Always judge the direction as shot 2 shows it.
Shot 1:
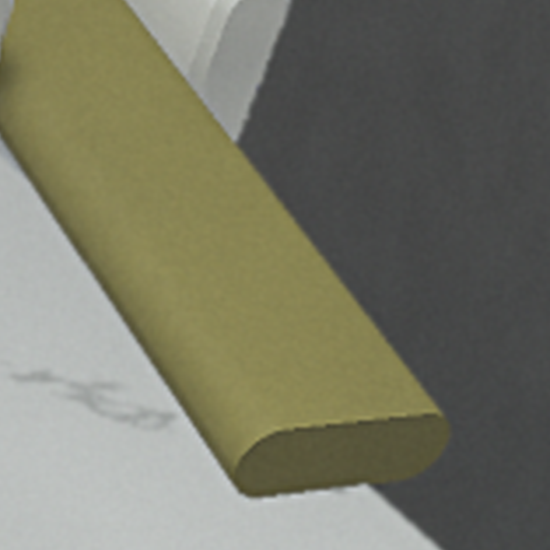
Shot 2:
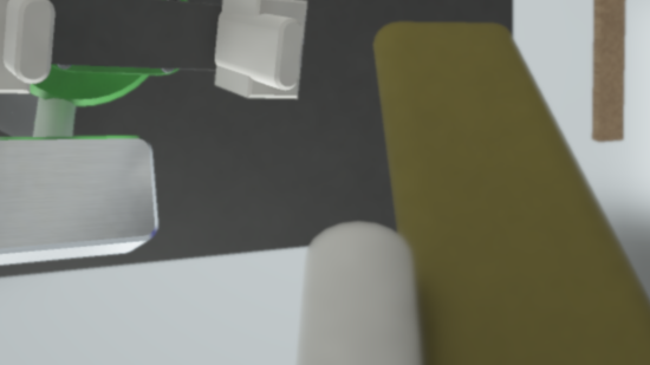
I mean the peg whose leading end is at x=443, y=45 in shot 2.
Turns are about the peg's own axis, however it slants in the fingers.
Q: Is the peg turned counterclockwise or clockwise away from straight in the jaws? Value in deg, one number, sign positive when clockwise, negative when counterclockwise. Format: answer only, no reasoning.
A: 1.8

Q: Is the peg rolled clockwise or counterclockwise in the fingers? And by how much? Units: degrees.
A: clockwise, 1.8°
